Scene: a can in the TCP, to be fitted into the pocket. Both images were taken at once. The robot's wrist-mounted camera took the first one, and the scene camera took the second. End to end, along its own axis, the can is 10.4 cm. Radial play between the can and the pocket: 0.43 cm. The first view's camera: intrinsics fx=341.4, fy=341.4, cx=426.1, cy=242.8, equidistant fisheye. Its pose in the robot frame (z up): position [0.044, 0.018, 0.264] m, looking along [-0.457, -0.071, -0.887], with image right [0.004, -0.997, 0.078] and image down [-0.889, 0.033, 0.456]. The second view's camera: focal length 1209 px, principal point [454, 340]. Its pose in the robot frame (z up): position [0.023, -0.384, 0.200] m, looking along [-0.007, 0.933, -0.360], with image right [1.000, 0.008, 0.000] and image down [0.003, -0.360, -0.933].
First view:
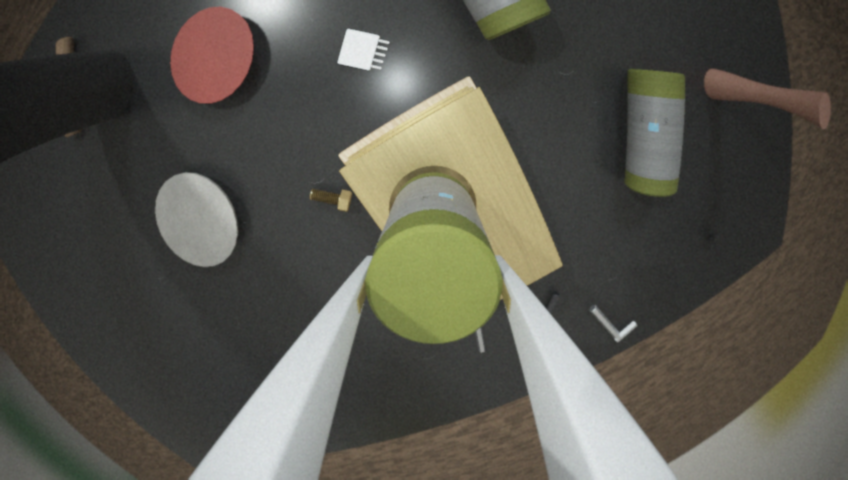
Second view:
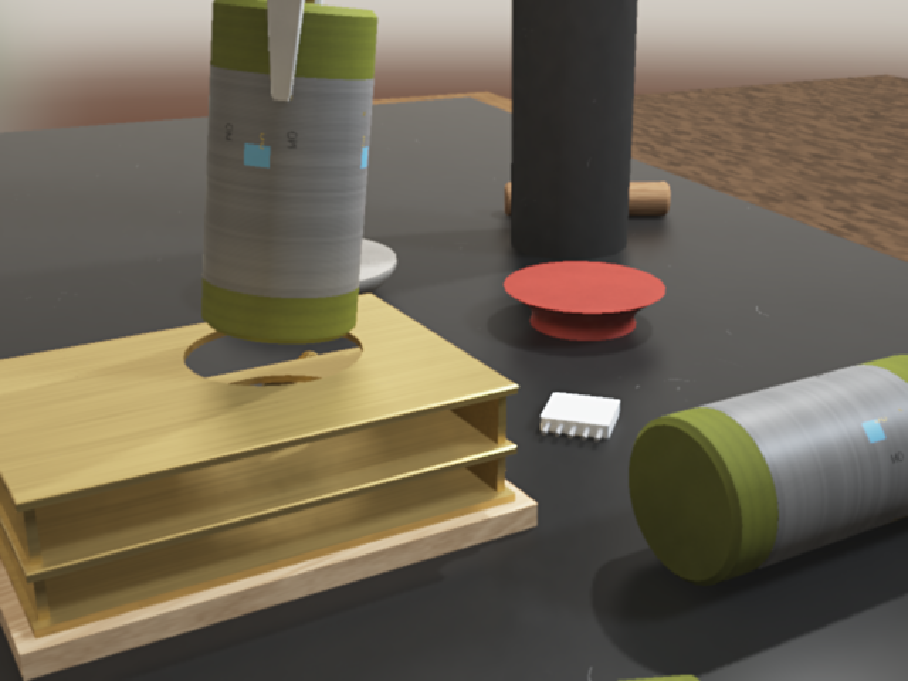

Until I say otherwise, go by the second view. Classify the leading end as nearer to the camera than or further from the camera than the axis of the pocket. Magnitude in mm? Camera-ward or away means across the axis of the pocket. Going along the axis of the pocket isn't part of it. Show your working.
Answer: The second view: leading end at [279, 323], pocket at [274, 351]
The first view: leading end at [433, 210], pocket at [433, 208]
Let g be the gap along the axis, d the offset away from the second view's camera, and s the offset to the right in the second view
s ≈ 2.2 mm
In the second view it looks 9.1 mm out along the axis: 0.93 g + 0.36 d = 9.1
In the first view it looks -0.1 mm across the axis (right is positive): -1.0 d + 0.09 s = -0.1
Solving: g = 9.7 mm, d = 0.3 mm
Answer: further, 0.3 mm
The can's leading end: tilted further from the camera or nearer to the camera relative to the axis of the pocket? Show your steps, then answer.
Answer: Leading end at [279, 323]
50 mm back along its center line: [287, 175]
If it were straight, that would be at [271, 177]
The difference has a component of 2.9 px further from the camera
At about 0.72 px/mm, that's 2.9 / 0.72 = 4.0 mm
Its tail end leans asin(4.0 / 50) = 5° that way, so its leading end points nearer to the camera
Answer: nearer
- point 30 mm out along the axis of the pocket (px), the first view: [437, 226]
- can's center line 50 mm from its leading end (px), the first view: [433, 238]
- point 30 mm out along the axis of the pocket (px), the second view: [269, 266]
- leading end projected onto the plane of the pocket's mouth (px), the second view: [280, 350]
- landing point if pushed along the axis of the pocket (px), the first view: [432, 205]
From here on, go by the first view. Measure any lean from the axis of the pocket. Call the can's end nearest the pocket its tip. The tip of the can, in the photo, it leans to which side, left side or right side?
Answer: right
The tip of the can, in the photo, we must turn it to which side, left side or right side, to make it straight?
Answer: left
